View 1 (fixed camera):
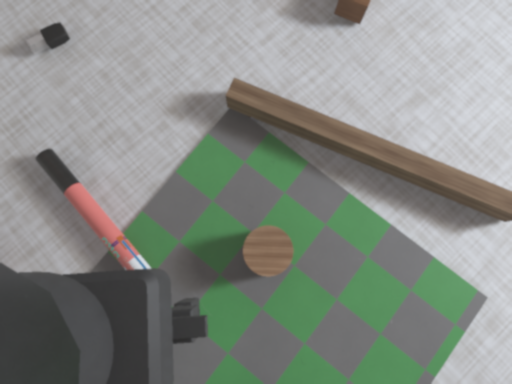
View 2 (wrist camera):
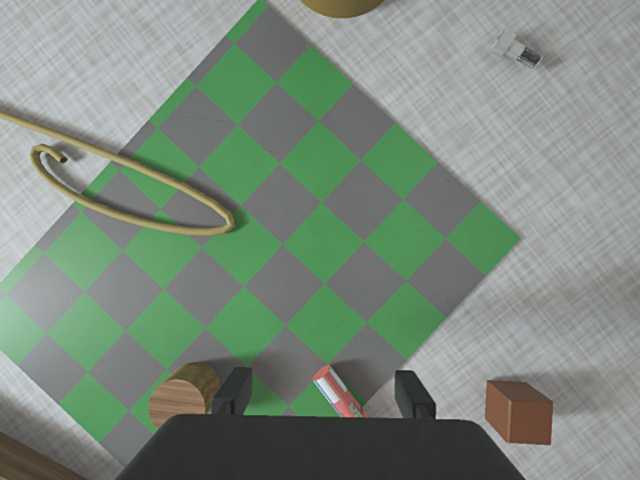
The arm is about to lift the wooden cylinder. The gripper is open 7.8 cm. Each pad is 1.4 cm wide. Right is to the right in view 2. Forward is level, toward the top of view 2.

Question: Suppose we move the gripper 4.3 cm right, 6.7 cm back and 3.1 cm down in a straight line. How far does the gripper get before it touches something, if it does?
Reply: All the way
